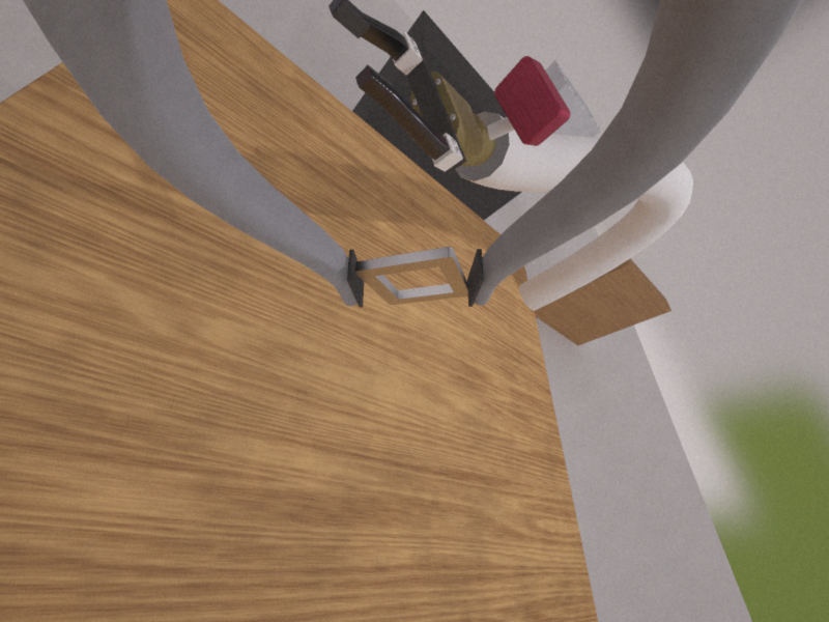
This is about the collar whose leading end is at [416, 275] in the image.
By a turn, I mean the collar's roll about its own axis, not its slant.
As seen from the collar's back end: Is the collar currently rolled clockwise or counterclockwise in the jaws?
counterclockwise

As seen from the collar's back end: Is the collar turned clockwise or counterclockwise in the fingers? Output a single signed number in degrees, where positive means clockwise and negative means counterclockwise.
-17

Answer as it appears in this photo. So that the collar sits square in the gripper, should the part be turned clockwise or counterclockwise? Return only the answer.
clockwise
